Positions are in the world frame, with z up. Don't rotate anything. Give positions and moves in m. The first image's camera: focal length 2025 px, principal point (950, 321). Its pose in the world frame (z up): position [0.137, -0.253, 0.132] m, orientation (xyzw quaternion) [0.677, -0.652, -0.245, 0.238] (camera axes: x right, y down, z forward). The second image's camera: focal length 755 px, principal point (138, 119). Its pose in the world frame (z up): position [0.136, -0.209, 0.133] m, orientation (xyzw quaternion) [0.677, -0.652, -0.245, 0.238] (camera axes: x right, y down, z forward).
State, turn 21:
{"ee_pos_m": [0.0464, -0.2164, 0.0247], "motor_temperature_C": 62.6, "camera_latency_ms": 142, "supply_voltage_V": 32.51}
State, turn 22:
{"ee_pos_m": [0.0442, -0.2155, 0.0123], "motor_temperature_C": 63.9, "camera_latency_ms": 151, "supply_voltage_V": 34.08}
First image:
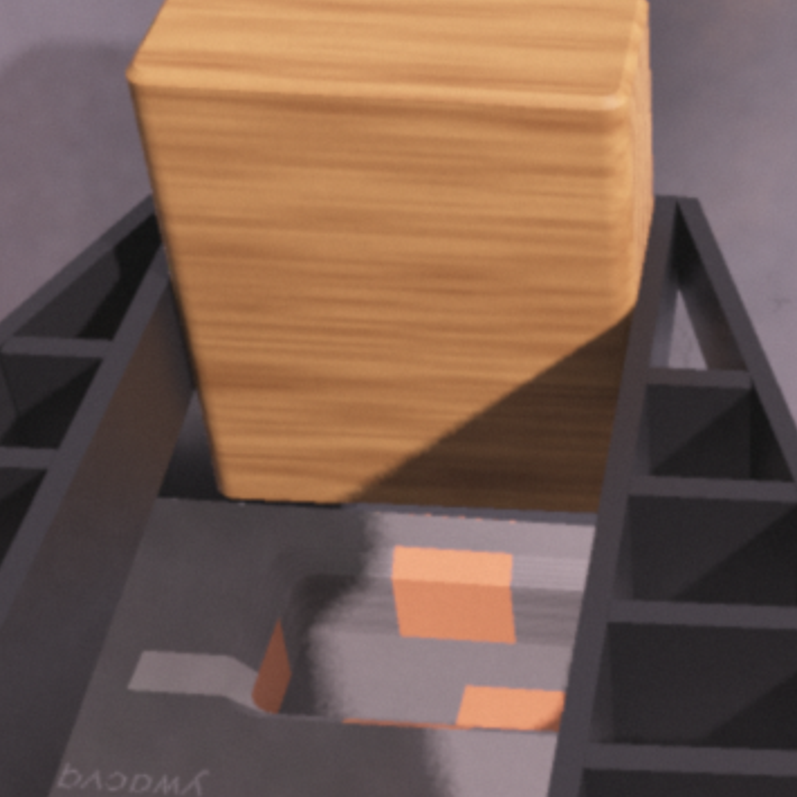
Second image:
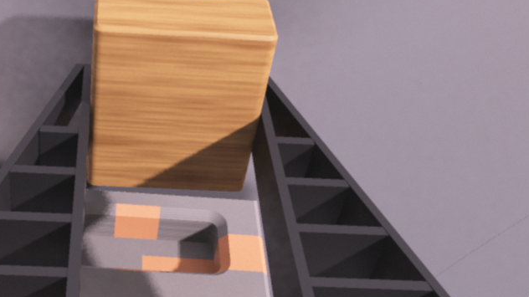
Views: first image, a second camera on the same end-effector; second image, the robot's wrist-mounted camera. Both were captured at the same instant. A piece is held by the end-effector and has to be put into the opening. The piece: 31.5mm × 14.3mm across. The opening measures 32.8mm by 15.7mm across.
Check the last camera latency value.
151 ms

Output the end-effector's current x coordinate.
0.0442

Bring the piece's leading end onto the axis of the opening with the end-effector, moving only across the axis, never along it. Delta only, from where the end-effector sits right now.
[0.0001, 0.0012, -0.0017]

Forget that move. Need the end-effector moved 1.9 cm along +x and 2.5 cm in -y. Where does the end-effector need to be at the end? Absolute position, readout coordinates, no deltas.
[0.0632, -0.2405, 0.0123]
